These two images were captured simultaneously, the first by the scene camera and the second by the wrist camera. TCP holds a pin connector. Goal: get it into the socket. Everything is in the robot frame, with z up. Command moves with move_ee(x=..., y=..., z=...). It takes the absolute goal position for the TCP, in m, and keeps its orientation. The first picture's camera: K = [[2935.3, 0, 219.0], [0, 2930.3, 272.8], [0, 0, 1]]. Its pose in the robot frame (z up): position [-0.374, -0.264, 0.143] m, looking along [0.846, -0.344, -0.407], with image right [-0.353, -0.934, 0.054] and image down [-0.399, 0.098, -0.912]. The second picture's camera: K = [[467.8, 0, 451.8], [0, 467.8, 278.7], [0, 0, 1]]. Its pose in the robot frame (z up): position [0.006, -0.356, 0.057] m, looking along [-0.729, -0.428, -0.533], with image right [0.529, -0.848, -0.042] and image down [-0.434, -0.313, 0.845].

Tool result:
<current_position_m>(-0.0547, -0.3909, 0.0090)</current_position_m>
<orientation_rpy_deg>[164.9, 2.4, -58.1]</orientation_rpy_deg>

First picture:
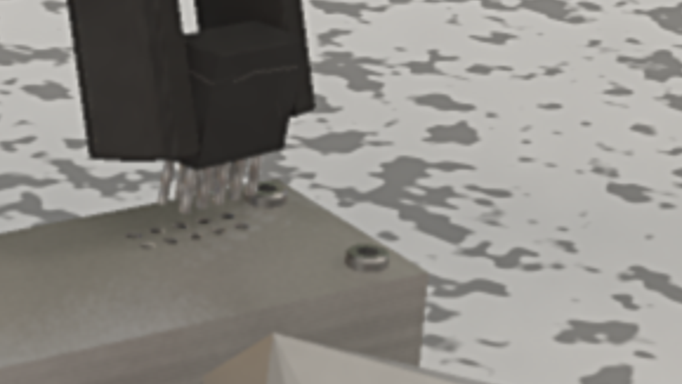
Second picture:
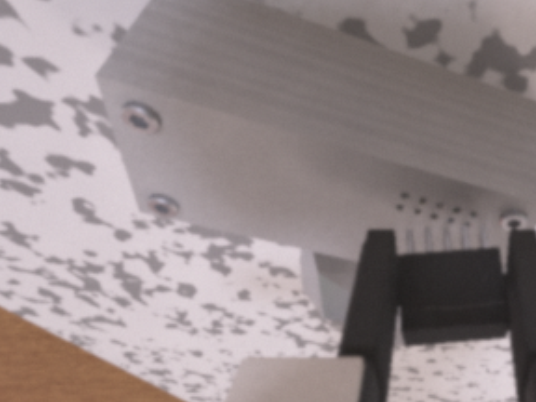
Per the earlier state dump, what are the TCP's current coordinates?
(-0.0547, -0.3909, 0.0090)

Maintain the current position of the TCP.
move_ee(x=-0.0547, y=-0.3909, z=0.0090)
